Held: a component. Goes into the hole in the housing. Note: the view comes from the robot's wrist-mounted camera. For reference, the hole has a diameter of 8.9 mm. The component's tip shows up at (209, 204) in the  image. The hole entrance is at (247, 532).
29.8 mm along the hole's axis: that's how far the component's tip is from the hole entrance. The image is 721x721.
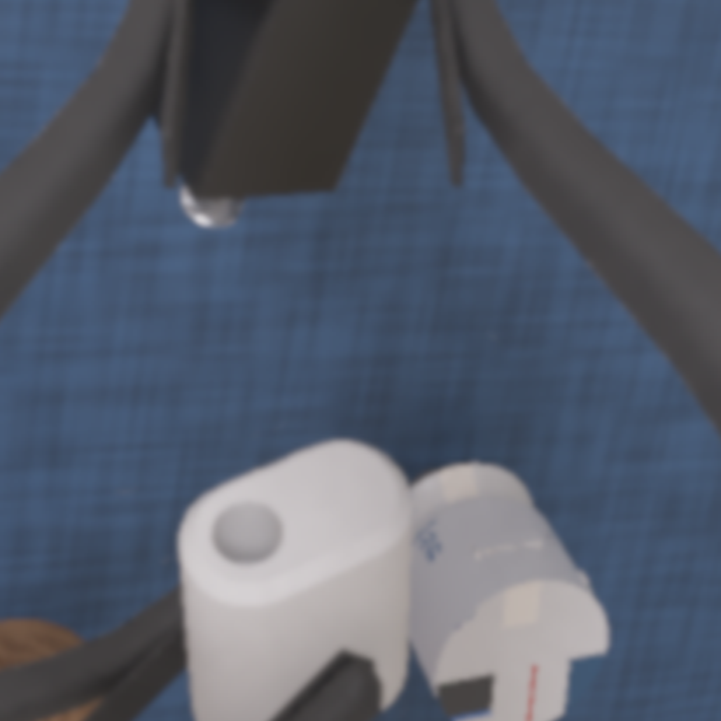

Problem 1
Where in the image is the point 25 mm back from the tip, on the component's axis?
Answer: (272, 52)

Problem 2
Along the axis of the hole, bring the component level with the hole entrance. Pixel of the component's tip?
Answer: (218, 370)

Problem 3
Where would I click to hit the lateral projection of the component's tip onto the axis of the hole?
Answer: (239, 360)

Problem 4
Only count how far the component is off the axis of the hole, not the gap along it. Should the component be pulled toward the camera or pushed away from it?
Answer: pulled

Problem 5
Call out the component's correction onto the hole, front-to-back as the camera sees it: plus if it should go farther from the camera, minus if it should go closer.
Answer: -25.1 mm

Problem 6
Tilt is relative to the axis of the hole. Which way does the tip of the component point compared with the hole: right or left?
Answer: Left

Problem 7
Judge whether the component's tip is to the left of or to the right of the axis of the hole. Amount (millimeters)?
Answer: left, 2.6 mm
